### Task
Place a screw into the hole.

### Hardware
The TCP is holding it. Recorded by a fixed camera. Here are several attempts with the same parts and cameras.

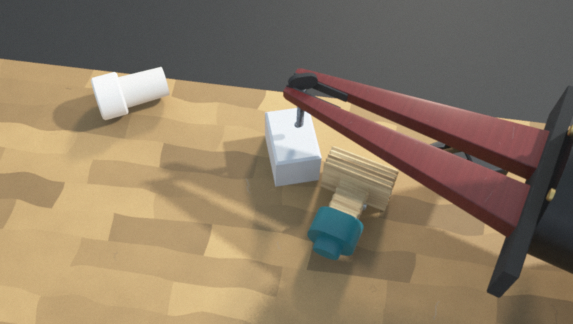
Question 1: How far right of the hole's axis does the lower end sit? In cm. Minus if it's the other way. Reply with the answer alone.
+0.09
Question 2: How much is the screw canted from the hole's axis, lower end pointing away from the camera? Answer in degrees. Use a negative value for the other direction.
0
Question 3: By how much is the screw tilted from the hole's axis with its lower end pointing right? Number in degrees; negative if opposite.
0
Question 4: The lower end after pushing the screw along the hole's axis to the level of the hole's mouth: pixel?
[299, 133]

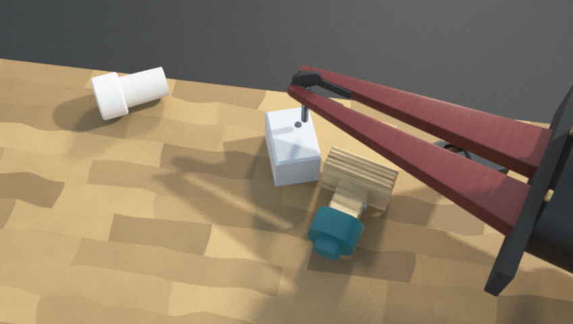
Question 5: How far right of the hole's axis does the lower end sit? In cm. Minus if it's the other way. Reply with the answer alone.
+0.32
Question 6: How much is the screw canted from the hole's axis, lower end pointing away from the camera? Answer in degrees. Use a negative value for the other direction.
+2
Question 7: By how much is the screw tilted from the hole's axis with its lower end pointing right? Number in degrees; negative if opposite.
+1
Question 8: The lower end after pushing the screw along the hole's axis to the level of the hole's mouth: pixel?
[304, 127]

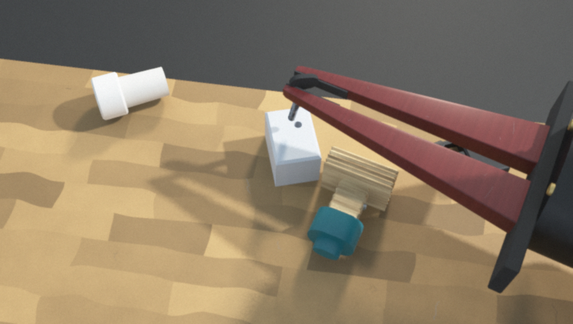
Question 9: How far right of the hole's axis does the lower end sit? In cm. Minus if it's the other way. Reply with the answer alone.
-0.36
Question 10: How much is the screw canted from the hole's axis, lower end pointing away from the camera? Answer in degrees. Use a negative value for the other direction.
+5
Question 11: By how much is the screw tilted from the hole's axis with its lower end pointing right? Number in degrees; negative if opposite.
-8
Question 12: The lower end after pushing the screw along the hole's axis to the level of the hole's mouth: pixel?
[290, 126]
